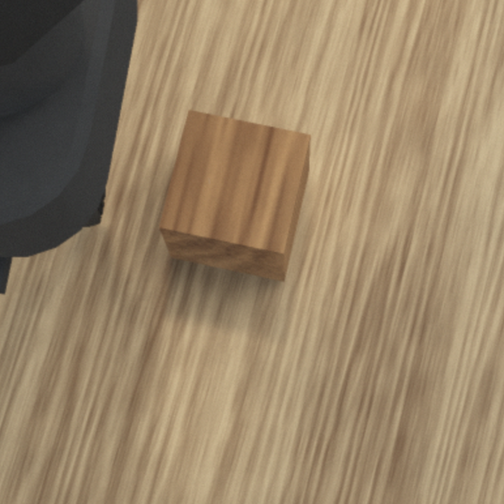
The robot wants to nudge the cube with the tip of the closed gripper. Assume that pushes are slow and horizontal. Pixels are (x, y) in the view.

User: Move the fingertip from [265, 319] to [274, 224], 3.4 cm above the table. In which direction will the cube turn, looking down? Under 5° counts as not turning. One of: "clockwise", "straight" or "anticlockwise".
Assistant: anticlockwise
